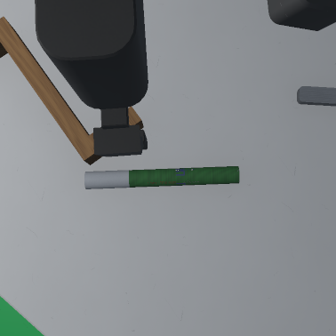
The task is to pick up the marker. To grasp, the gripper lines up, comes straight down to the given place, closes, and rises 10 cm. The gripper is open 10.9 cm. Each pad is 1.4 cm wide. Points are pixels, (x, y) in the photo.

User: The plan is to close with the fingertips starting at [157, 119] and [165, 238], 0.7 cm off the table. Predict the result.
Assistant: It's held firmly, and lifts cleanly.
